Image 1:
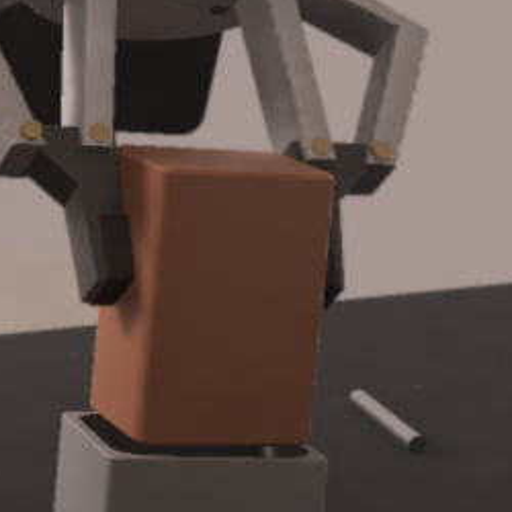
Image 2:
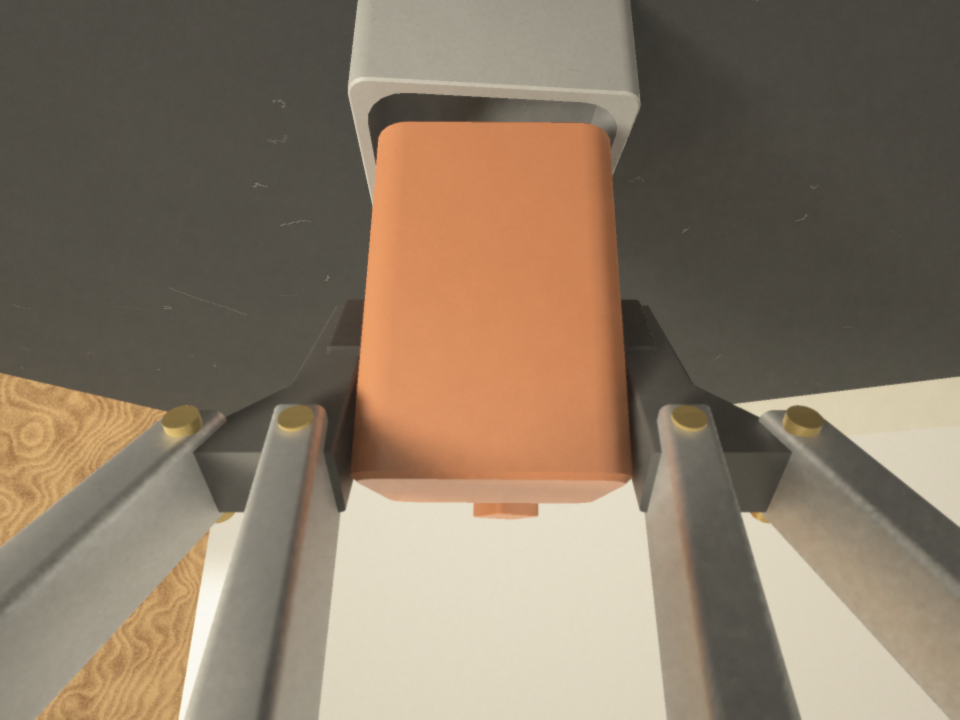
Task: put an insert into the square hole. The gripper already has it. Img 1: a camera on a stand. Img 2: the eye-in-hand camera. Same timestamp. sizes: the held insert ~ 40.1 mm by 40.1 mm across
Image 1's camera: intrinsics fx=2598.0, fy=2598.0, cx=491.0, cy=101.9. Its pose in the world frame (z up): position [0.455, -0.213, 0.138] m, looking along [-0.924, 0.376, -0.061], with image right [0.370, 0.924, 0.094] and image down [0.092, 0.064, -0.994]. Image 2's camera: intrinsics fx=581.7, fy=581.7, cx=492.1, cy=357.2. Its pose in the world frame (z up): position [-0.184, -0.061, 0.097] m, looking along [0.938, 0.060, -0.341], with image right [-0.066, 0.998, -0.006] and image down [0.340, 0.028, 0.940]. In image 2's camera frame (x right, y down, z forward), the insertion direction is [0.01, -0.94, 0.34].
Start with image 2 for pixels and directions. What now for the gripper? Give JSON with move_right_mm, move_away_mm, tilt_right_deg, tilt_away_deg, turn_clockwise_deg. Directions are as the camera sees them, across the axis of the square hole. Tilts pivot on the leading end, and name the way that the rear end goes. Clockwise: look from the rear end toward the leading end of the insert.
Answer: {"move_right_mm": -1.1, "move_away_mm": 0.0, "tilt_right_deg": 0, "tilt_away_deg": -1, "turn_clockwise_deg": 4}
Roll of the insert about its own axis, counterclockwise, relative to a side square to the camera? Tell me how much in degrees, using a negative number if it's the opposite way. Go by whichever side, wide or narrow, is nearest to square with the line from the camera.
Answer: 0
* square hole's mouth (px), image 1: (192, 434)
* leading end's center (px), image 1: (198, 425)
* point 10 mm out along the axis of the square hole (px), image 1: (196, 389)
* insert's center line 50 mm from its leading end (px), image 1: (219, 199)
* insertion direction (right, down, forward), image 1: [-0.09, 0.99, 0.06]
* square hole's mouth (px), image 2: (488, 180)
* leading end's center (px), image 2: (493, 189)
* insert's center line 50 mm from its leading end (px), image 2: (491, 440)
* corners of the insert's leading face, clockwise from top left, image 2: (379, 121), (608, 122), (577, 239), (410, 238)
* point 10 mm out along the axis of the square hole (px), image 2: (488, 224)
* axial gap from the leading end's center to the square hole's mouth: 2.0 mm
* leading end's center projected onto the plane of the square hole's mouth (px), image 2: (494, 181)
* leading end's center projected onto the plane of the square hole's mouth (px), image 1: (197, 435)
